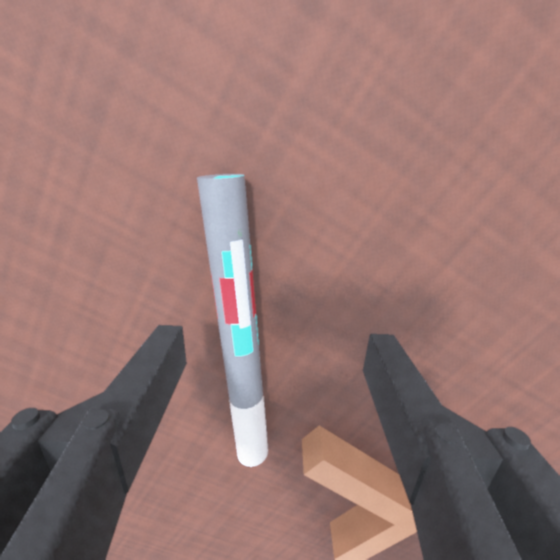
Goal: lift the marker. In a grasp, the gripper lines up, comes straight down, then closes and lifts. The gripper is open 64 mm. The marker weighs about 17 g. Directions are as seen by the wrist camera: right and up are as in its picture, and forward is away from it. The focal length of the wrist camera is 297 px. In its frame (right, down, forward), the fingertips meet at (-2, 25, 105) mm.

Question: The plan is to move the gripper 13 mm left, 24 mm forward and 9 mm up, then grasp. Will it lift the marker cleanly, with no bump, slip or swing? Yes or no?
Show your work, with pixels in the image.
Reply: Open fingertips: (171, 313) and (319, 319)
Their height above the table: 5 mm
Way in: clear.
The fingers overlap it by 11 mm from their tips.
Width at the pads: 16 mm
Once gripped, the pads press on it head-on.
Weight: about 17 g
Center of mass: (240, 344), 13 mm horizontally from the middle of where it's gripped
The pads can hold that.
Answer: Yes

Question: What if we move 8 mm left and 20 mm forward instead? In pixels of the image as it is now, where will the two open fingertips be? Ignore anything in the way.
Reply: (180, 335) and (332, 341)

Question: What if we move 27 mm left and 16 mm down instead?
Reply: (108, 392) and (289, 399)

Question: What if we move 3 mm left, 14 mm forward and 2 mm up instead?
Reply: (189, 332) and (348, 339)

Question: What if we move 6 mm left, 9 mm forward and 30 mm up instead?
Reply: (177, 262) and (344, 269)

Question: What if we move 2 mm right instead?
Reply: (189, 344) and (370, 352)

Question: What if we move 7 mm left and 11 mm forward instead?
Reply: (175, 339) and (339, 346)
